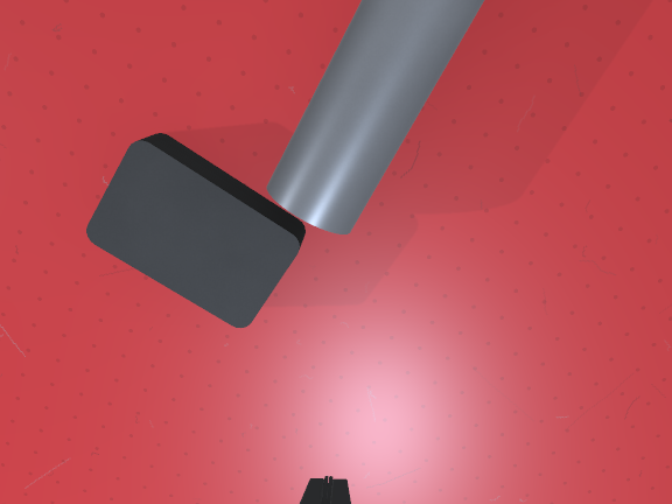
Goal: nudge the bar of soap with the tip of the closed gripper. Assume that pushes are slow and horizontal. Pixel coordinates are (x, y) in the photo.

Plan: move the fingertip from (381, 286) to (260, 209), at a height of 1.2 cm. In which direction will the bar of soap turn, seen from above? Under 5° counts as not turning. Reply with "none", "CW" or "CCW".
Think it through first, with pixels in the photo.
In the photo, it goes mostly left.
The center of mass is at (200, 231).
The push's line passes above the center of mass.
Pushing left, above the center of mass, turns it counterclockwise.
Answer: CCW
